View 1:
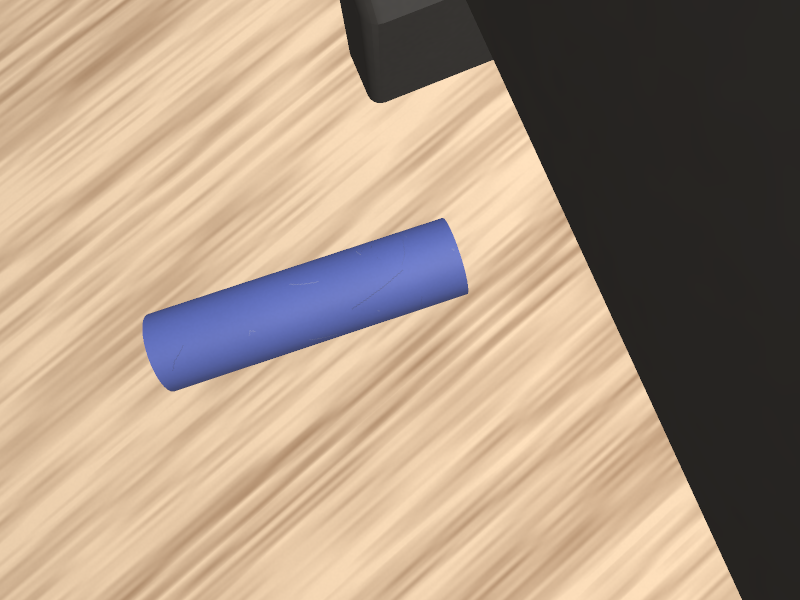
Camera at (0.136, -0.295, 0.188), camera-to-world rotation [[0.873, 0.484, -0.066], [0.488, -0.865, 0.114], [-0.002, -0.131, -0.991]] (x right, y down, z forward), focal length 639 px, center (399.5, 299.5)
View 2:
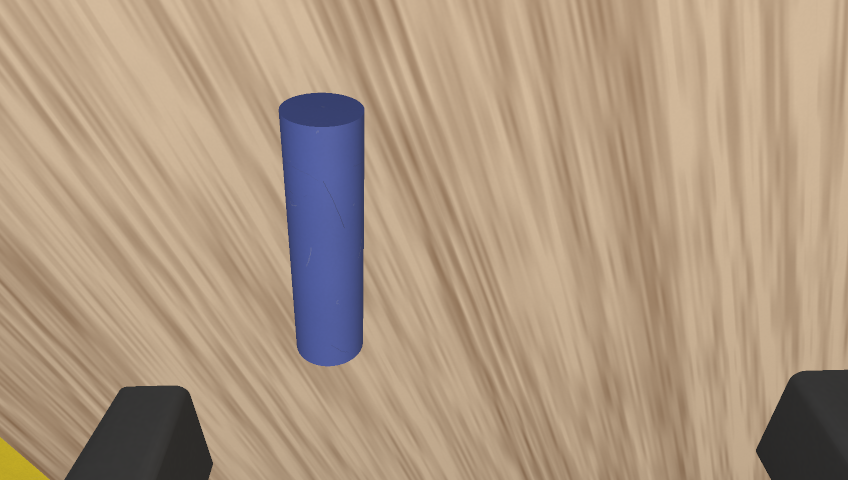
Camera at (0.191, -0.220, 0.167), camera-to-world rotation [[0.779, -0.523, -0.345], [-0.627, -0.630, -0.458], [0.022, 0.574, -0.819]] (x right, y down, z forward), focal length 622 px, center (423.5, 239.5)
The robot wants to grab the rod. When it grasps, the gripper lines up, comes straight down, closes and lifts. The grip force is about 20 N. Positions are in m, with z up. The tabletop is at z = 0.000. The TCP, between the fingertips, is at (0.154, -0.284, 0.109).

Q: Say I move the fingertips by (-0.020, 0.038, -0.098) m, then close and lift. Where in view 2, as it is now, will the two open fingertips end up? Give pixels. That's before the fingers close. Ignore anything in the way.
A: (138, 77) and (460, 71)

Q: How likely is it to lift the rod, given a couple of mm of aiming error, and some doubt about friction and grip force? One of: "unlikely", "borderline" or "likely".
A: unlikely
